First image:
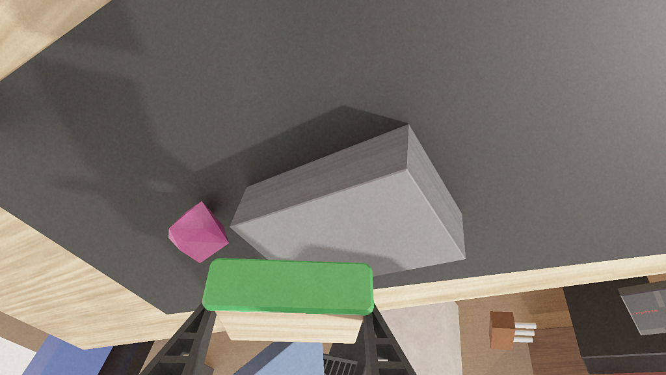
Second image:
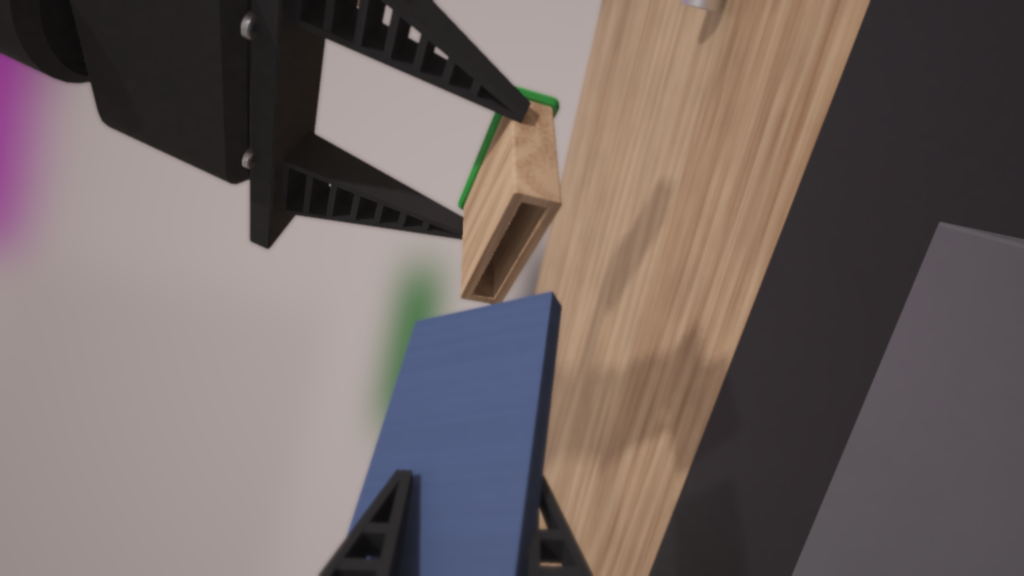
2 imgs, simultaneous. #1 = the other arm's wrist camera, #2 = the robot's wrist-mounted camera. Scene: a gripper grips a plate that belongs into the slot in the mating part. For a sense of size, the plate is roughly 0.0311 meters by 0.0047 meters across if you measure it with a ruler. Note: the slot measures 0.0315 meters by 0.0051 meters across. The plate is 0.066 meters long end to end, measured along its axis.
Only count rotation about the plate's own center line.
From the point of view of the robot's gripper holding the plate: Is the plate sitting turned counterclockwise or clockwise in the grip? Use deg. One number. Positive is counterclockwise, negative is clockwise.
28
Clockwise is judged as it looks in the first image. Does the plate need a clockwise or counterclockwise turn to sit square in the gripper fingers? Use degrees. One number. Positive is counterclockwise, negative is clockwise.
28
